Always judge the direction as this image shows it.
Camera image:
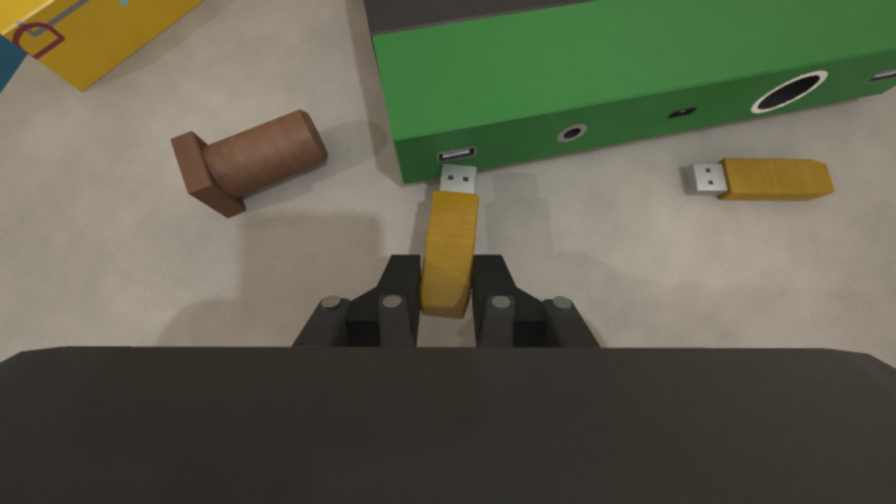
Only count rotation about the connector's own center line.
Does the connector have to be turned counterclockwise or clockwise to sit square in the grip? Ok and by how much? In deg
0 degrees
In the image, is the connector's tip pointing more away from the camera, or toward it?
Away
